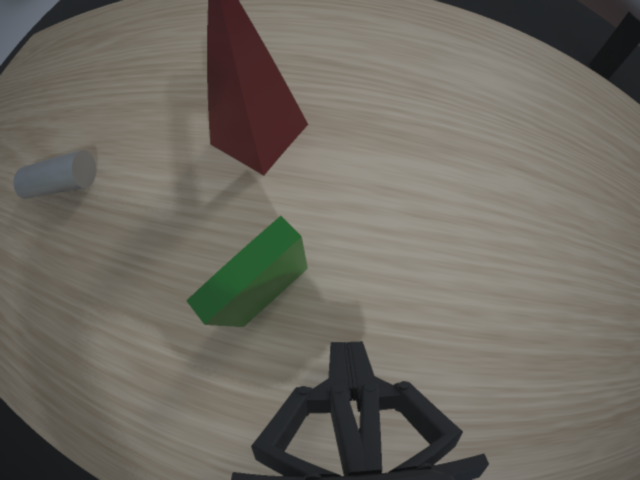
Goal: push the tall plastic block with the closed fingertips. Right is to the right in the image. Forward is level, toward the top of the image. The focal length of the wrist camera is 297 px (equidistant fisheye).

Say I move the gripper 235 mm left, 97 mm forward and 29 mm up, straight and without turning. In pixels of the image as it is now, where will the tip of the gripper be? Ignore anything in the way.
(36, 184)

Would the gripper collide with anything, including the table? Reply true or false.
true

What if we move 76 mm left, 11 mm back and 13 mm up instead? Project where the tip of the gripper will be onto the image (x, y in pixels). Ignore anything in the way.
(203, 364)
